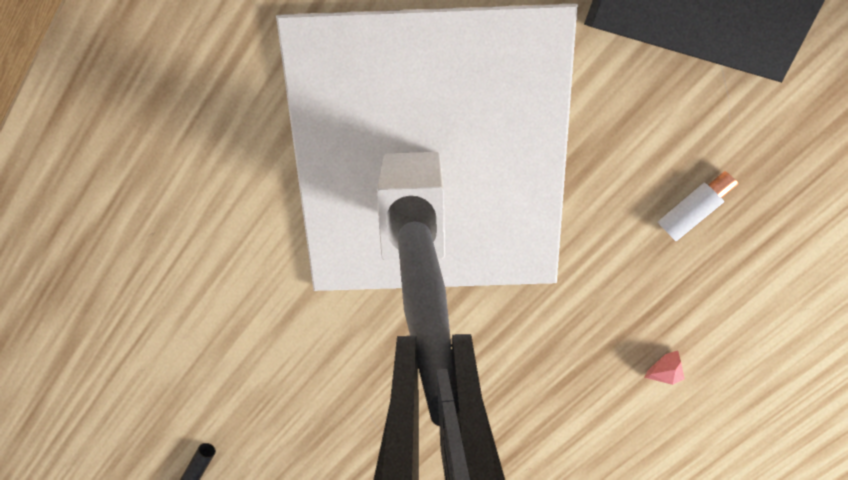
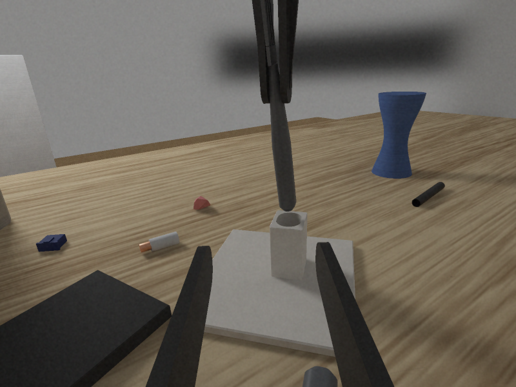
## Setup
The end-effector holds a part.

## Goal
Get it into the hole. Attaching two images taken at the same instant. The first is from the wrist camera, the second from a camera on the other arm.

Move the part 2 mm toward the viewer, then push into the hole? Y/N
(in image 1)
No. Swing the part's rear end 4° to the left and 7° away from the viewer, pivoting on its leading end. Then make that move, and push it straight in.
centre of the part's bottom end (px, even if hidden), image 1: (414, 240)
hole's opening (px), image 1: (411, 225)
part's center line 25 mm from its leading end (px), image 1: (418, 266)
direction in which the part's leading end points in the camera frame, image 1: [-0.07, -0.33, 0.94]
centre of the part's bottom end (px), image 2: (288, 208)
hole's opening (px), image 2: (289, 219)
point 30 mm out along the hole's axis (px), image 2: (289, 181)
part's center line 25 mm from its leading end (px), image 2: (285, 177)
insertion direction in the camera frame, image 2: [0.04, 0.93, 0.38]
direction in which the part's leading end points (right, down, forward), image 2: [0.14, 0.88, 0.45]
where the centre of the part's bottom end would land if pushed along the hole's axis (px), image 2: (288, 217)
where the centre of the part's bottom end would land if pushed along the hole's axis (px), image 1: (414, 231)
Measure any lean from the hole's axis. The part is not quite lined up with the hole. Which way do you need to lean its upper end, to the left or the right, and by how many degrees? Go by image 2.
To the right, 5°
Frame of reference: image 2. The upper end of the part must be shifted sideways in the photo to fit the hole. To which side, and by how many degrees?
Right, 5°
